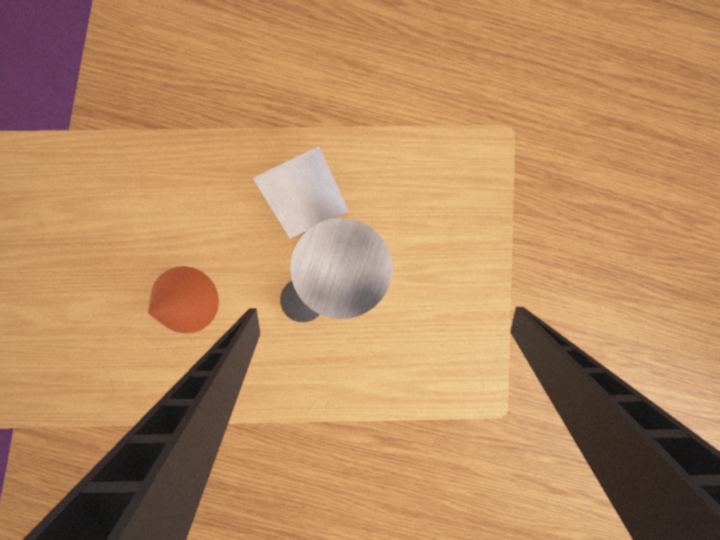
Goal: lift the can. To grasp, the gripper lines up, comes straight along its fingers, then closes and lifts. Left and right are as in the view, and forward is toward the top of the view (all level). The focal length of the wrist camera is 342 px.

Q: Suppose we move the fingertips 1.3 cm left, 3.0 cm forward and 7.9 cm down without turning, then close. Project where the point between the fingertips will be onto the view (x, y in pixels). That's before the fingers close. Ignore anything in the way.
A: (351, 234)

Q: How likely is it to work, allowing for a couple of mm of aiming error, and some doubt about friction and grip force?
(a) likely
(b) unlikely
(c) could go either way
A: a

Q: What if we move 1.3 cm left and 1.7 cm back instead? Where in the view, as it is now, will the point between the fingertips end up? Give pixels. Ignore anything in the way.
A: (348, 368)

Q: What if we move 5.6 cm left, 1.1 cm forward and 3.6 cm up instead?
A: (158, 312)

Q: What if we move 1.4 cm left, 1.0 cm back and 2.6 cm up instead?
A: (343, 378)

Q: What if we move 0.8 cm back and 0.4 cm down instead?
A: (385, 339)

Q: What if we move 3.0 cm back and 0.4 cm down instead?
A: (384, 398)

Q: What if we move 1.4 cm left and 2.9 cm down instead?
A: (346, 304)

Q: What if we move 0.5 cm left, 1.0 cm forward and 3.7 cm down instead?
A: (367, 277)

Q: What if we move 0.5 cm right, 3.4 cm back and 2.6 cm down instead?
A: (392, 384)
